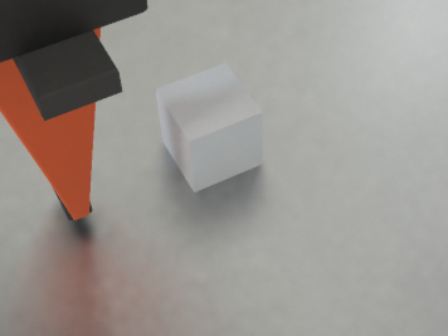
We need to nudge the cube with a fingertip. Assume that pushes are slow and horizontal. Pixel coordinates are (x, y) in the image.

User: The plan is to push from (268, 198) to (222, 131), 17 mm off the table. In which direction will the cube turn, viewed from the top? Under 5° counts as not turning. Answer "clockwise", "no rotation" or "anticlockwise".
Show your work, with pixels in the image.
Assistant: In the image, it goes mostly up.
The center of mass is at (210, 127). Projected to the push's height, it's at (209, 113).
The push's line passes through the center of mass.
Pushing up, through the center of mass, slides it with almost no turn.
Answer: no rotation
